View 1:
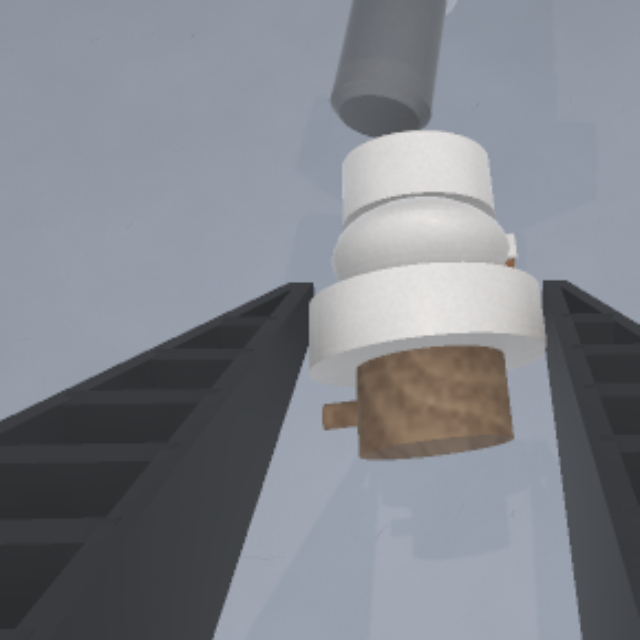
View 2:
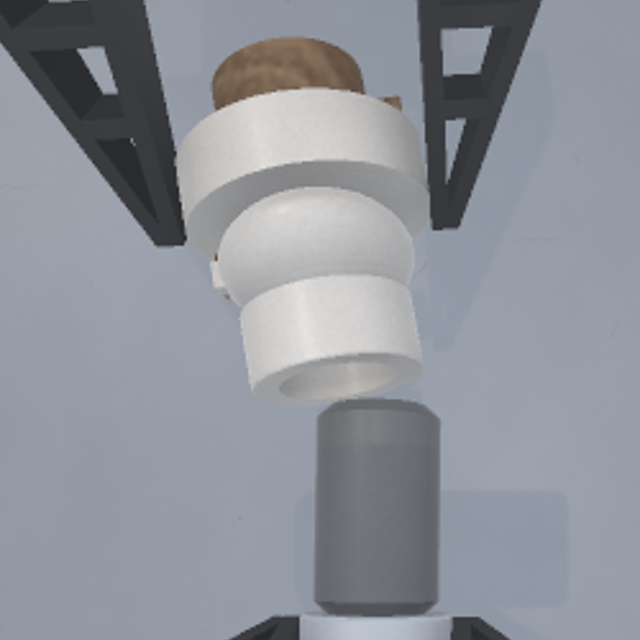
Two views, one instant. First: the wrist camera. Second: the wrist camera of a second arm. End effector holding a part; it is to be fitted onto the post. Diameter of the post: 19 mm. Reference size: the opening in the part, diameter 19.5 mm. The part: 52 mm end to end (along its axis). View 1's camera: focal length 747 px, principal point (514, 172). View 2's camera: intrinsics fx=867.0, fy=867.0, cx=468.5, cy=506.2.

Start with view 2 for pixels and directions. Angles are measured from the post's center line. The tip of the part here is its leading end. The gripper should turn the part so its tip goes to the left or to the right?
So the tip goes to the left.
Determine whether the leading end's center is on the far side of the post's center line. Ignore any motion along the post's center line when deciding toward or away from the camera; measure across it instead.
Yes
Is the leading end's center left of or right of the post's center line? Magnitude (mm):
Left, 6.4 mm
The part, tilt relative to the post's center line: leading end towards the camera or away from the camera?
Towards
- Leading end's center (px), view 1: (416, 165)
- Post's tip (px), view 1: (379, 118)
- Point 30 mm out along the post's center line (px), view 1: (352, 267)
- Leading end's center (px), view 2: (339, 381)
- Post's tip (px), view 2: (379, 407)
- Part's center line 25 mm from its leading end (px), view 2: (314, 236)
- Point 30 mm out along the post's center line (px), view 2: (382, 216)
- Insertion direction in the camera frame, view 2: [-0.01, 1.00, -0.06]
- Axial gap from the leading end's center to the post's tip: 5.4 mm
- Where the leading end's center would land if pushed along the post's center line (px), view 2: (338, 414)
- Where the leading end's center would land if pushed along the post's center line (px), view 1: (419, 141)
